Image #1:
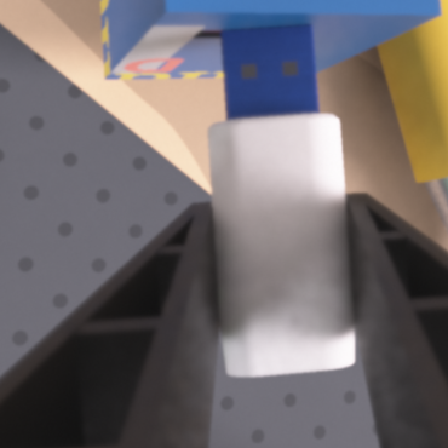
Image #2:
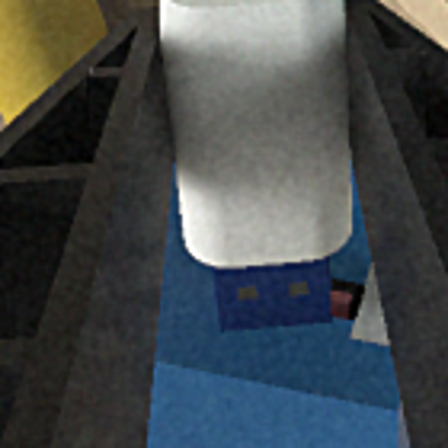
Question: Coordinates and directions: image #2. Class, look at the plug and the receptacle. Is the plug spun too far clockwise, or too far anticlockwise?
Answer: anticlockwise

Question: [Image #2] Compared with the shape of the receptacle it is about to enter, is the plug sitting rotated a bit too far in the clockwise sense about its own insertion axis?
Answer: No

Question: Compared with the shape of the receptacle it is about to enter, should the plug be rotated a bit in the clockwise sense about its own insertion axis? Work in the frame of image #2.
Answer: Yes

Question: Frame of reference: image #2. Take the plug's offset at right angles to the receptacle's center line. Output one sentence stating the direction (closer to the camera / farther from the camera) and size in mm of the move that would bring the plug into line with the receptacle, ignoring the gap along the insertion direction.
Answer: Move it 2 mm farther from the camera.

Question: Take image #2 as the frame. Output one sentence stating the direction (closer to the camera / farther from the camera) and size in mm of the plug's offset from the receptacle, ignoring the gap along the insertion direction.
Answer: The plug is 2 mm closer to the camera.

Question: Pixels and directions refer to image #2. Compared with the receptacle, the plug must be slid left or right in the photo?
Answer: Right

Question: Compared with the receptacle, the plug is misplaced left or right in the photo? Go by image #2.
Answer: Left
